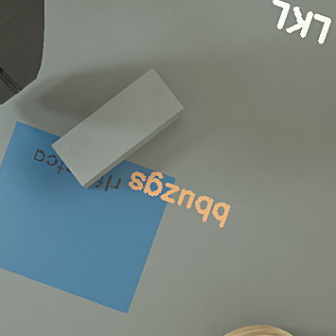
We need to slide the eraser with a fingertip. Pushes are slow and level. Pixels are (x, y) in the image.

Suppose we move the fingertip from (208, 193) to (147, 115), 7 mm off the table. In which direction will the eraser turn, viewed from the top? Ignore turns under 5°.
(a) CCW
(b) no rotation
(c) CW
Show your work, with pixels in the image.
In the image, it goes mostly up.
The center of mass is at (118, 129).
The push's line passes right of the center of mass.
Pushing up, right of the center of mass, turns it counterclockwise.
Answer: a
